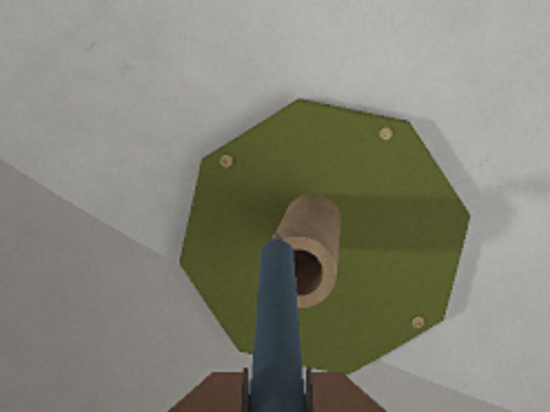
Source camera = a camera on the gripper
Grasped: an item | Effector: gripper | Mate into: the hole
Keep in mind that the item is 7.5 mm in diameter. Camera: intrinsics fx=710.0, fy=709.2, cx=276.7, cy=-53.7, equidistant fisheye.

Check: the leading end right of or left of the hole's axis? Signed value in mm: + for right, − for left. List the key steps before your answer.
Leading end at (277, 234), hole at (297, 272)
Gap along the axis ≈ 6.6 mm
Pushed straight in, it lands at (279, 229)
Its miss has a component of 18.2 px left
Scale that way ≈ 3.84 px/mm
Offset = 18.2 / 3.84 = 4.7 mm
So: -4.7
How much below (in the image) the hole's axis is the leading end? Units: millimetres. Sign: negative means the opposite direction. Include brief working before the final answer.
Leading end at (277, 234), hole at (297, 272)
Gap along the axis ≈ 6.6 mm
Pushed straight in, it lands at (279, 229)
Its miss has a component of 43.3 px up in the image
Scale that way ≈ 3.62 px/mm
Offset = 43.3 / 3.62 = 12.0 mm
So: -12.0
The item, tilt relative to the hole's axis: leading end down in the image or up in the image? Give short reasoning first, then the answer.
Leading end at (277, 234)
50 mm back along its center line: (277, 308)
If it were straight, that would be at (248, 292)
The difference has a component of 15.4 px down in the image
At about 5.0 px/mm, that's 15.4 / 5.0 = 3.1 mm
Its back end leans asin(3.1 / 50) = 4° that way, so its leading end points up in the image
So: up
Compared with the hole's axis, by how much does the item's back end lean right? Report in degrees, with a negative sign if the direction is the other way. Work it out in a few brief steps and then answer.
Leading end at (277, 234)
50 mm back along its center line: (277, 308)
If it were straight, that would be at (248, 292)
The difference has a component of 28.3 px right
At about 5.46 px/mm, that's 28.3 / 5.46 = 5.2 mm
Its back end leans asin(5.2 / 50) = 6° that way, so its leading end points left
So: 6
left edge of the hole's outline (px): (272, 272)
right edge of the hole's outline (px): (323, 273)
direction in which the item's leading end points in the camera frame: [0.00, 0.12, 0.99]
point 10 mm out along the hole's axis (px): (294, 283)
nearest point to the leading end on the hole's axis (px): (295, 279)
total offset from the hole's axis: 12.9 mm
